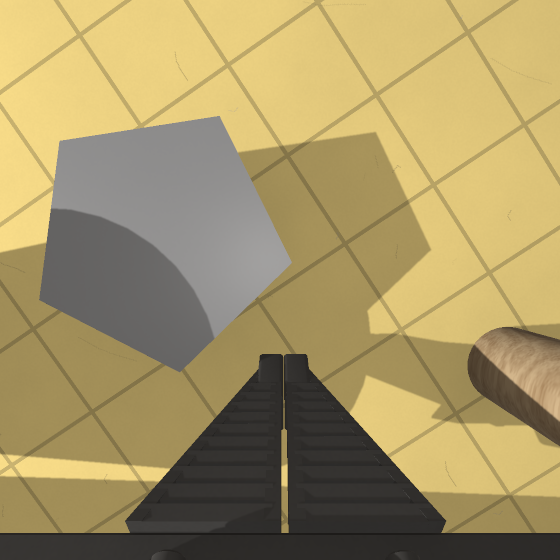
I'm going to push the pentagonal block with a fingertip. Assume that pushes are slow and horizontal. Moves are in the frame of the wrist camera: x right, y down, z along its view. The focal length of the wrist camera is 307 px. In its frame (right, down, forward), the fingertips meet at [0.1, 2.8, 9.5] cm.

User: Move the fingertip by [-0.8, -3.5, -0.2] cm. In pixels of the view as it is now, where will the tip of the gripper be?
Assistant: [257, 255]

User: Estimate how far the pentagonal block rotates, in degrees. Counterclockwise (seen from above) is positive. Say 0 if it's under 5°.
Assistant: 20

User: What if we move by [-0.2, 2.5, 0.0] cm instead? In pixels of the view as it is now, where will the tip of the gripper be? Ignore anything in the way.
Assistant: [276, 449]
